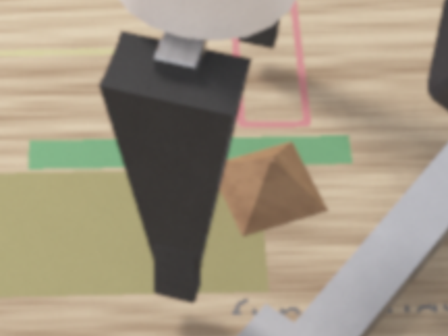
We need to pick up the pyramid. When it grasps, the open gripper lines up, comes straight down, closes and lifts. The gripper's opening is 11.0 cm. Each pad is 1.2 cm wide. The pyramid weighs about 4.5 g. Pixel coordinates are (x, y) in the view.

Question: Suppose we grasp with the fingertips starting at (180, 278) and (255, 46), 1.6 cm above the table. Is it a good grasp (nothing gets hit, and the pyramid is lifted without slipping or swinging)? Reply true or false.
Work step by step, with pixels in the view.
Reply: Way in: clear.
Between the pads: nothing. They close 0.7 cm short of it.
Answer: false
